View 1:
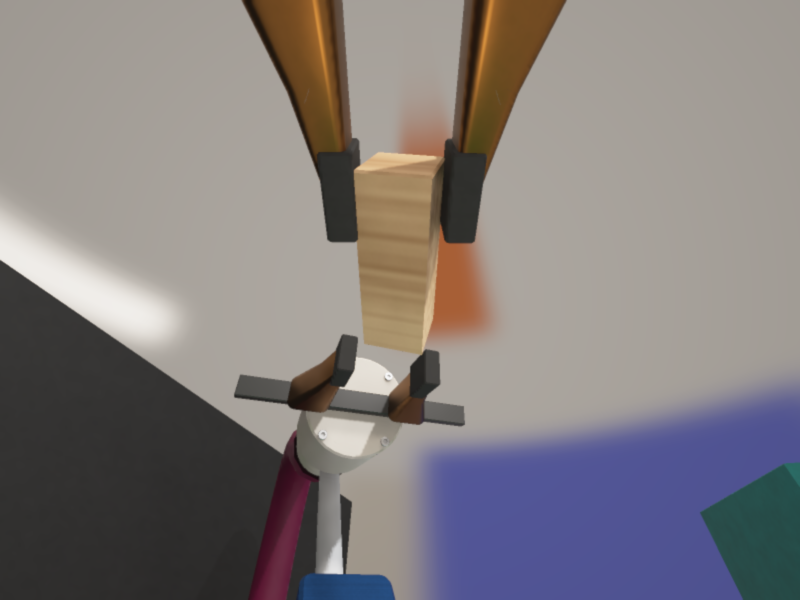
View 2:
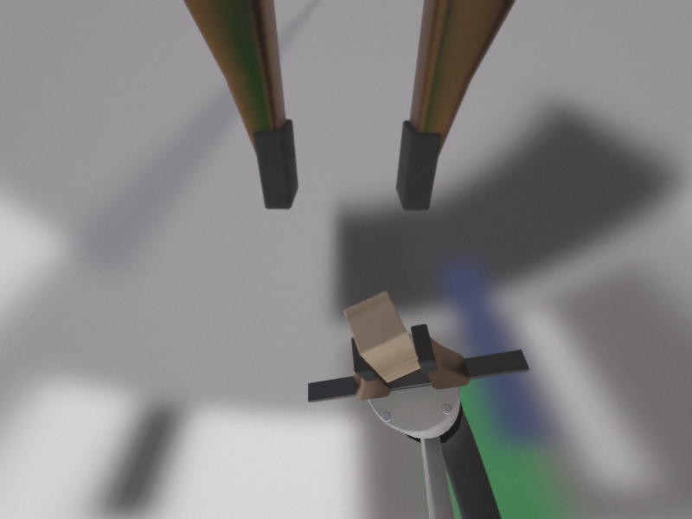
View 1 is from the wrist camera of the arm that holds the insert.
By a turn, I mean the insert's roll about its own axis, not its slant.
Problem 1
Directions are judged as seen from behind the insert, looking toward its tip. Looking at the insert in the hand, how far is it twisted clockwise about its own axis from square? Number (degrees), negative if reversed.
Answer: 14.6
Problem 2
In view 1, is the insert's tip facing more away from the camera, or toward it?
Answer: Away
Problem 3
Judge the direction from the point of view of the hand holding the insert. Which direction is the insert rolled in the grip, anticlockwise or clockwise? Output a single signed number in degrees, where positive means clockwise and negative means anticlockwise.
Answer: 14.6
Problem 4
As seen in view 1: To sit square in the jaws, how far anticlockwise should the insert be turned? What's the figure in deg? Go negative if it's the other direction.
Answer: 14.6
